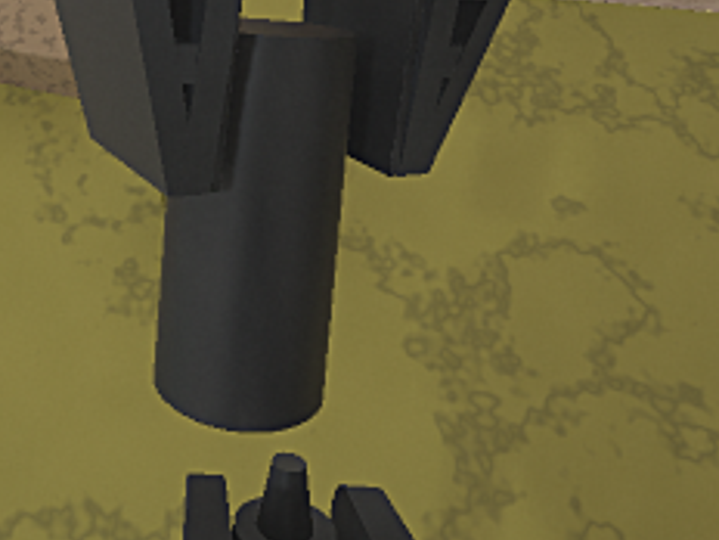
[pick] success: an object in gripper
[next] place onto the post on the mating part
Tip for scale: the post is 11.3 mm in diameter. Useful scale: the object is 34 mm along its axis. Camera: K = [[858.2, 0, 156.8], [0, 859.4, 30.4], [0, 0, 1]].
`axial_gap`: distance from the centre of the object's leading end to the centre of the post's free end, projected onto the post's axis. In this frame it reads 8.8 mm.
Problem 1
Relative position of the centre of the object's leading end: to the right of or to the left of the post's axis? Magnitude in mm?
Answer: left, 5 mm
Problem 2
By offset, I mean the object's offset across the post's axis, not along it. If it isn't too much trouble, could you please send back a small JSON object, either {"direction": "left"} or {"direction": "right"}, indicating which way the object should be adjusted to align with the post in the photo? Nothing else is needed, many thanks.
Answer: {"direction": "right"}
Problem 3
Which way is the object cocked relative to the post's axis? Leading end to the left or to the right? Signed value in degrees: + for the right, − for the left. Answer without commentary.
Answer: -1
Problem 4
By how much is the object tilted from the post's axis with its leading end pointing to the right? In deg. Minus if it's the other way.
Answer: -1
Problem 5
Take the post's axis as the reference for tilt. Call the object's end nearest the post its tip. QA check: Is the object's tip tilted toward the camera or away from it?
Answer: The tip is tilted 2° away from the camera.
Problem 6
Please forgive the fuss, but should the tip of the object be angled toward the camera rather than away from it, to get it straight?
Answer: Yes
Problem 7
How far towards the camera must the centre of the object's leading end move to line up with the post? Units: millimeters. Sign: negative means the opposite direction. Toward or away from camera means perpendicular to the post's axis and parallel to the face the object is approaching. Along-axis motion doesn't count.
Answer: -4
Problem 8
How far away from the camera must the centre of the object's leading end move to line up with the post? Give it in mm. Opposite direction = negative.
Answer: 4
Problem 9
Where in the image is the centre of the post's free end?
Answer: [289, 461]
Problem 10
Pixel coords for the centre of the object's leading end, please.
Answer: [237, 386]
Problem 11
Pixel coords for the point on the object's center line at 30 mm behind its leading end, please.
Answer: [263, 75]
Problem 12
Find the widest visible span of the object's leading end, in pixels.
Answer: 170 px
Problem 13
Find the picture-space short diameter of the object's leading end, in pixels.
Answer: 86 px
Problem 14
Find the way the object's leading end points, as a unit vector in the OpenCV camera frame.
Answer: [-0.07, 0.99, 0.10]
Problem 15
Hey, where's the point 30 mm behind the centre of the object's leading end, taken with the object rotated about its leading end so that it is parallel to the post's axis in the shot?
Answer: [256, 73]
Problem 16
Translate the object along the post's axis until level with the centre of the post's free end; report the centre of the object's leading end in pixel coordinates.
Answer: [232, 475]
